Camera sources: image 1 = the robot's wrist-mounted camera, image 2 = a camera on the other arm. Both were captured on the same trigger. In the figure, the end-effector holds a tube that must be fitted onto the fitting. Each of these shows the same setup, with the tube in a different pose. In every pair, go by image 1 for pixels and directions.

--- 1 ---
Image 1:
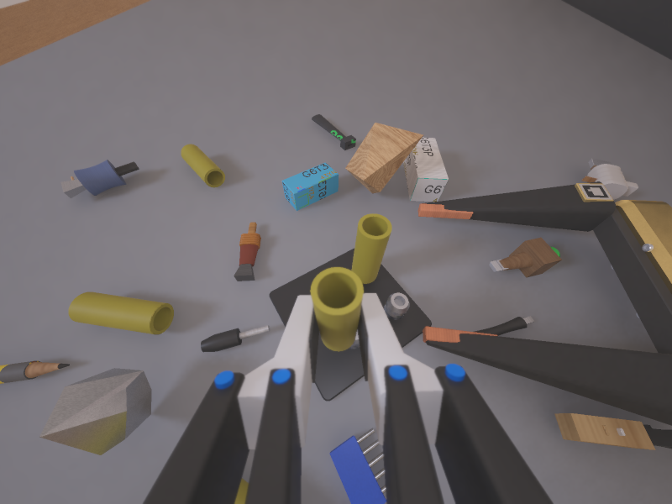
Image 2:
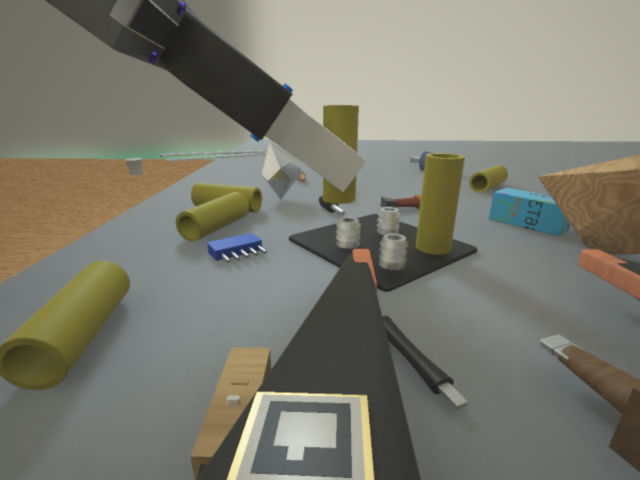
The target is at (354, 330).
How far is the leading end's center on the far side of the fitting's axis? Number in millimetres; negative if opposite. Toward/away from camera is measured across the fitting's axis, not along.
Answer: -6

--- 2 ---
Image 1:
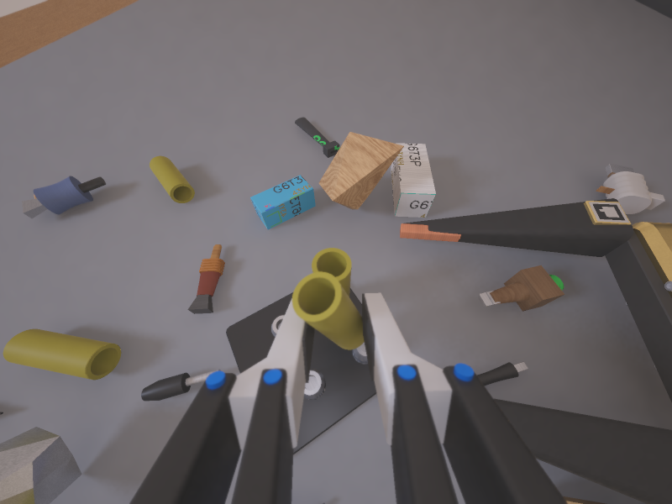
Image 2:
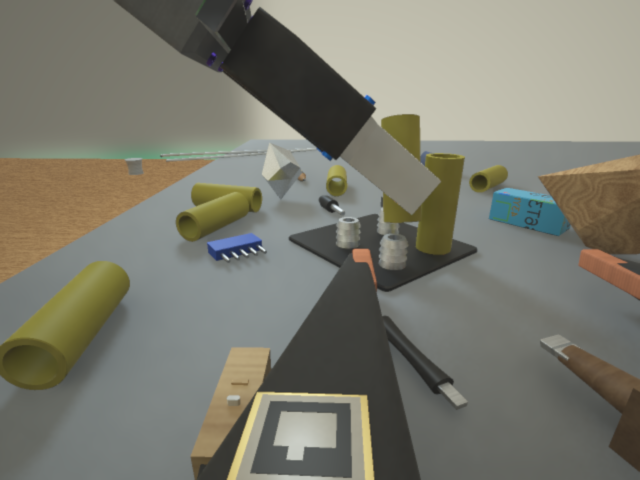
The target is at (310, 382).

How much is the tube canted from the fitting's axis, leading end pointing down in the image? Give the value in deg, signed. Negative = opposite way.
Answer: -1.1

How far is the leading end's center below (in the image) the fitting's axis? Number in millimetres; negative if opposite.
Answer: -23

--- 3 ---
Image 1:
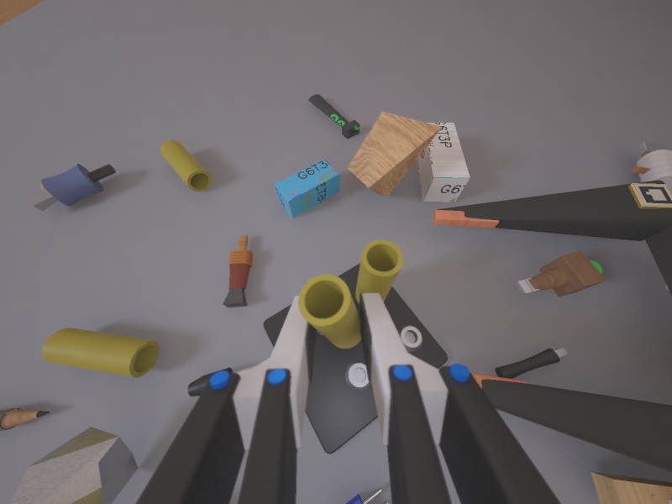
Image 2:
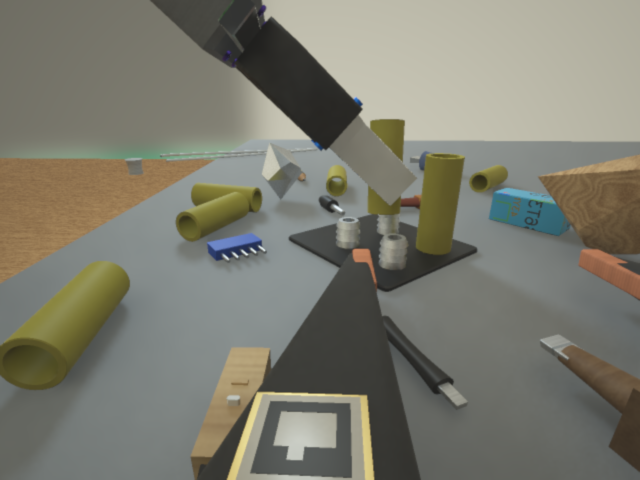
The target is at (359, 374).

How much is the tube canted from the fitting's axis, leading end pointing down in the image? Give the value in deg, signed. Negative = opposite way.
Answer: 0.9

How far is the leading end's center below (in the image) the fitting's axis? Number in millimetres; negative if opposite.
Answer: -21

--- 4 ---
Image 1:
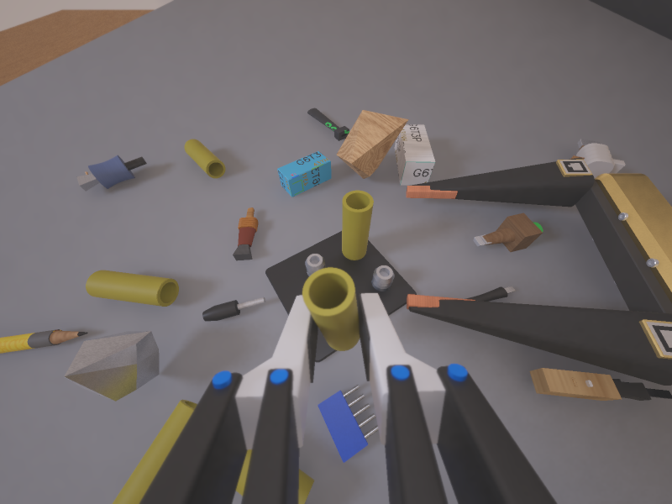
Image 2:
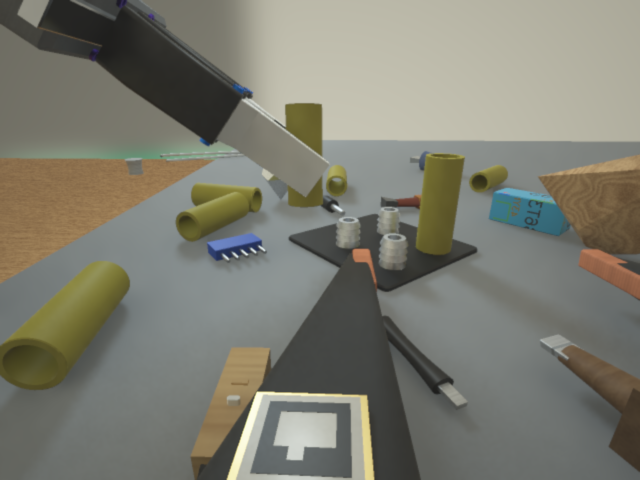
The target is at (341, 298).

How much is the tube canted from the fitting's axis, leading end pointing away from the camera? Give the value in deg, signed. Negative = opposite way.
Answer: 0.3

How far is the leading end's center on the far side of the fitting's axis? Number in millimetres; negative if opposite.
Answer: -24

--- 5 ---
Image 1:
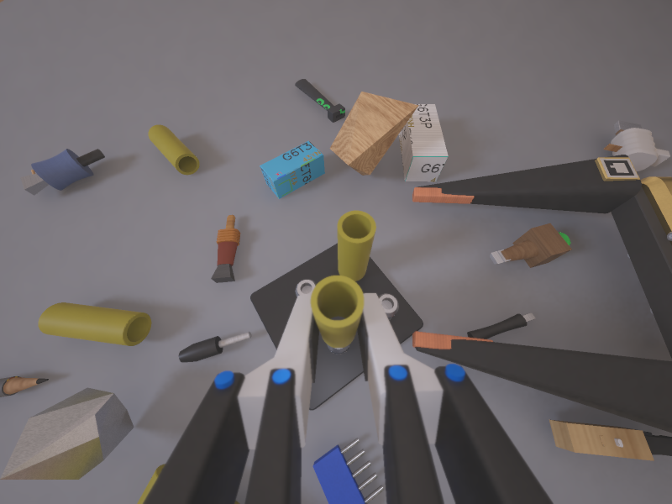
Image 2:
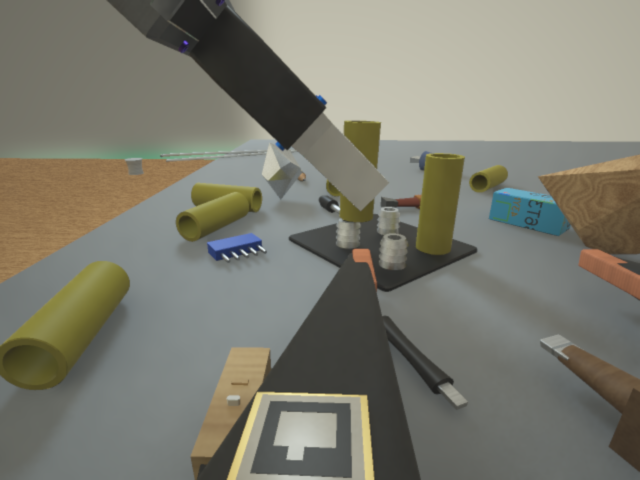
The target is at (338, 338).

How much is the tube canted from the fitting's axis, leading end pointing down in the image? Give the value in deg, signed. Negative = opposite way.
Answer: 1.3

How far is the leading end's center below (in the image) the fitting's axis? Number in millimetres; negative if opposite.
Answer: -4

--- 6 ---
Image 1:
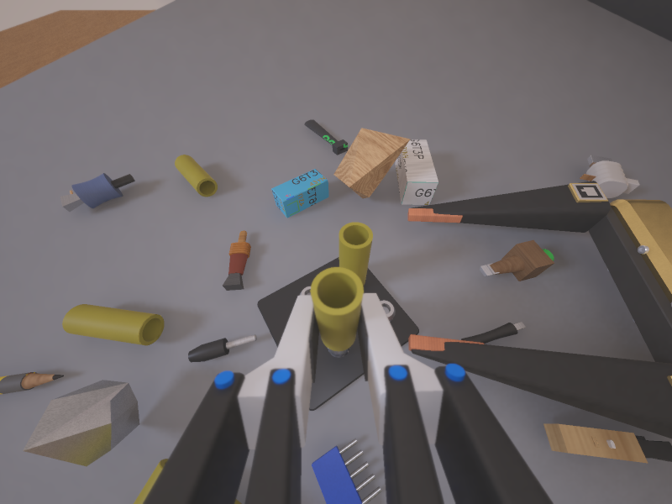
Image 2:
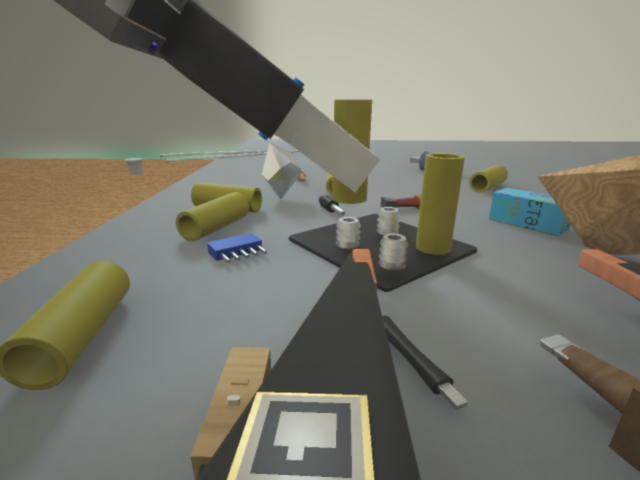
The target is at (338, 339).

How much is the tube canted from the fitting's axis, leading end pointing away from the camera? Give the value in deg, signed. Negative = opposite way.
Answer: -0.1

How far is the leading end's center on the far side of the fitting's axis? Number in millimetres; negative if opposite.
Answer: 0
